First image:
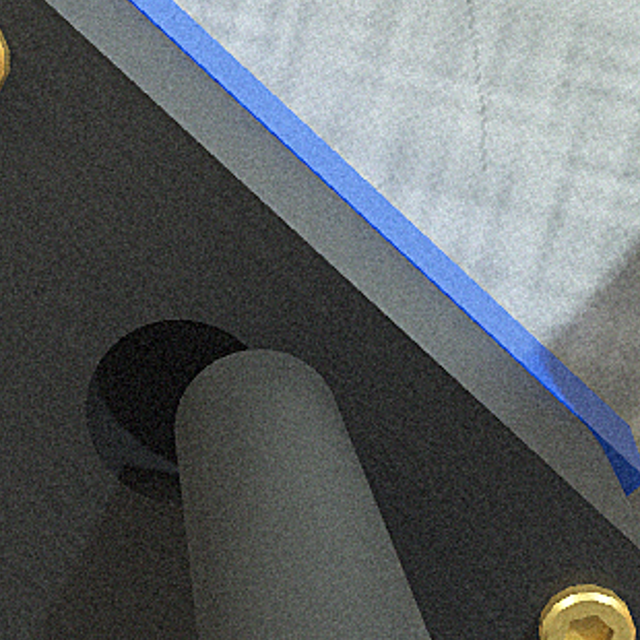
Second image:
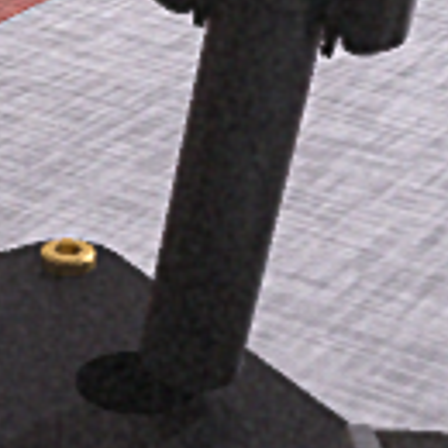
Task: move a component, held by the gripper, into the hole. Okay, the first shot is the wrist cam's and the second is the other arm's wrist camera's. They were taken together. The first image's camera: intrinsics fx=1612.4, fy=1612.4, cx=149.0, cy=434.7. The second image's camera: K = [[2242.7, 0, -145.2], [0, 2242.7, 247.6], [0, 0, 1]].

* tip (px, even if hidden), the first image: (254, 419)
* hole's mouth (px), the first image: (180, 413)
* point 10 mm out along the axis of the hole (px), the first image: (158, 462)
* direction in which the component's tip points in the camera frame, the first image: [-0.03, -0.35, 0.93]
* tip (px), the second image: (186, 369)
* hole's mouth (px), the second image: (136, 382)
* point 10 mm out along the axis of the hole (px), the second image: (140, 285)
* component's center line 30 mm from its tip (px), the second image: (252, 82)
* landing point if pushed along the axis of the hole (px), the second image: (185, 389)
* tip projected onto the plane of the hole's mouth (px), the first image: (257, 410)

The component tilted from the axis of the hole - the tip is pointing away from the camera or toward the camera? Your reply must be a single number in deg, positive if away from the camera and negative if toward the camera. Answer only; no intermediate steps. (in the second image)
+7

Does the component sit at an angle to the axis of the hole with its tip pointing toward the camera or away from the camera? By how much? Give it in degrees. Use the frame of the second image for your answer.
away, 7 degrees

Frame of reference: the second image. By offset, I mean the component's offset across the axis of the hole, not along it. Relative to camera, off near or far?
Near

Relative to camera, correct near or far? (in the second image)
Far

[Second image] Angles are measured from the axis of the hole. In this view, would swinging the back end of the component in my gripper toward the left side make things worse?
No

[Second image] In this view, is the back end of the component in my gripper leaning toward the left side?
No

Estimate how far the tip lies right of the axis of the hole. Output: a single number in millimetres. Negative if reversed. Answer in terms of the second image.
+4

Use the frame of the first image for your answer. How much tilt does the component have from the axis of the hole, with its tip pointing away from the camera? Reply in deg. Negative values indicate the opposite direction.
-2

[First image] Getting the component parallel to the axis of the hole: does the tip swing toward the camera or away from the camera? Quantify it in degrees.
away, 2 degrees
